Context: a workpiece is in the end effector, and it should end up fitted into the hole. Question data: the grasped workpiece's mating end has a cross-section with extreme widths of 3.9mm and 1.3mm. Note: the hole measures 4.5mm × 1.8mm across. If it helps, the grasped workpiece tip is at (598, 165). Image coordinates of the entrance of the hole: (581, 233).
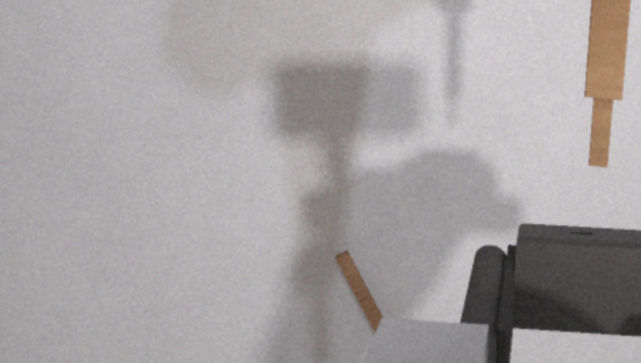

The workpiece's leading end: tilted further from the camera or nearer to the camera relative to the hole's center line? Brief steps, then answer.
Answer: If it were straight, the workpiece would be seen about 81° from end-on
It's seen about 70° from end-on
Its back end leans 81 - 70 = 11° nearer to the camera, so its leading end points further from the camera
=> Further
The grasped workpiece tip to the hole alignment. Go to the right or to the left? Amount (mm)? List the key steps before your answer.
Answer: Leading end at (598, 165), hole at (581, 233)
Gap along the axis ≈ 13.4 mm
Pushed straight in, it lands at (595, 231)
Its miss has a component of 13.4 px to the right
Scale that way ≈ 5.0 px/mm
Offset = 13.4 / 5.0 = 2.7 mm
=> Left, 2.7 mm
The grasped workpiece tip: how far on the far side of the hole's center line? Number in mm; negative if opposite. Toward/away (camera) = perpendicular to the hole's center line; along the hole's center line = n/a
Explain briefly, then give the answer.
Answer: Leading end at (598, 165), hole at (581, 233)
Gap along the axis ≈ 13.4 mm
Pushed straight in, it lands at (595, 231)
Its miss has a component of 2.3 px further from the camera
Scale that way ≈ 1.44 px/mm
Offset = 2.3 / 1.44 = 1.6 mm
=> 1.6
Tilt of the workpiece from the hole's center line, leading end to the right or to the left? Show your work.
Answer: Leading end at (598, 165)
30 mm back along its center line: (609, 18)
If it were straight, that would be at (604, 19)
The difference has a component of 4.6 px to the right
At about 5.04 px/mm, that's 4.6 / 5.04 = 0.9 mm
Its back end leans asin(0.9 / 30) = 2° that way, so its leading end points to the left
=> Left
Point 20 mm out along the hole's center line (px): (586, 133)
